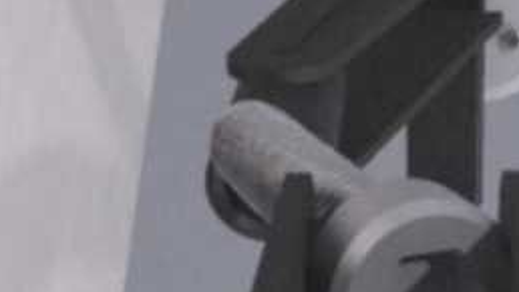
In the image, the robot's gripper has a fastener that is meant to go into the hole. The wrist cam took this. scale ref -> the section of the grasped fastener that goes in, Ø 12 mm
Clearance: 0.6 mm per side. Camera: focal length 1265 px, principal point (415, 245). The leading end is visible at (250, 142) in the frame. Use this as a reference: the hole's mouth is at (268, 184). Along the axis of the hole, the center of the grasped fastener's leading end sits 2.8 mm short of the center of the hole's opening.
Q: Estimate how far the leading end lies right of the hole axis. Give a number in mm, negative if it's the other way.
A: -4.0
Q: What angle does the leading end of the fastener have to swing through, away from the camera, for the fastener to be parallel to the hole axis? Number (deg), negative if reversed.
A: -13
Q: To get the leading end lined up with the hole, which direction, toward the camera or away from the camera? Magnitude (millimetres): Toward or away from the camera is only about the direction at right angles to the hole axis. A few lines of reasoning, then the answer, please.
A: Leading end at (250, 142), hole at (268, 184)
Gap along the axis ≈ 2.8 mm
Pushed straight in, it lands at (252, 134)
Its miss has a component of 43.5 px toward the camera
Scale that way ≈ 6.64 px/mm
Offset = 43.5 / 6.64 = 6.6 mm
So: away, 6.6 mm
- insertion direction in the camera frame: [-0.01, -0.42, 0.91]
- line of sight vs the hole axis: 23 deg
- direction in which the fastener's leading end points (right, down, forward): [-0.36, -0.29, 0.89]
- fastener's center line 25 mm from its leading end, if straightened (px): (227, 216)
